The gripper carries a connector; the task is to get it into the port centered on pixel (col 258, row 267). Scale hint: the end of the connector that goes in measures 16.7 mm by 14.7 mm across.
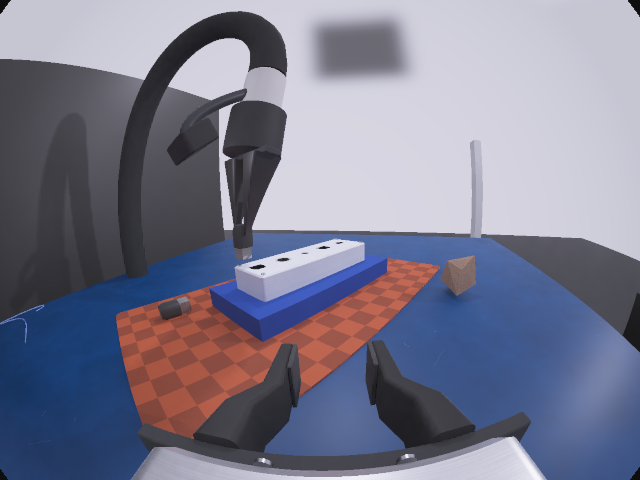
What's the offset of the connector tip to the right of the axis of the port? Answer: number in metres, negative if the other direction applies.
-0.0143
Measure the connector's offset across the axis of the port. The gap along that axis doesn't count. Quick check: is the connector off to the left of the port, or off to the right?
It's off to the left.
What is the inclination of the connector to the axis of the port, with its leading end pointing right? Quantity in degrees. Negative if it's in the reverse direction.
-2
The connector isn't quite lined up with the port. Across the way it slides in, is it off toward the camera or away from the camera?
away
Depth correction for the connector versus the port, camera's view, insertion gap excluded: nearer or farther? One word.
nearer
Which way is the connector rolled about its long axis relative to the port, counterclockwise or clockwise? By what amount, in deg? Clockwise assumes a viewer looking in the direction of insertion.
Can't tell exactly from this view: somewhere between 21° clockwise and 12° counterclockwise. I'd look again from closer, or from another side.
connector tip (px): x=244, y=257
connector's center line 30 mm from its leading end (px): x=242, y=232
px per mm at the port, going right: 0.9
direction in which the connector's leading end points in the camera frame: [0.01, 0.98, 0.21]
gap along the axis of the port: 0.0085 m
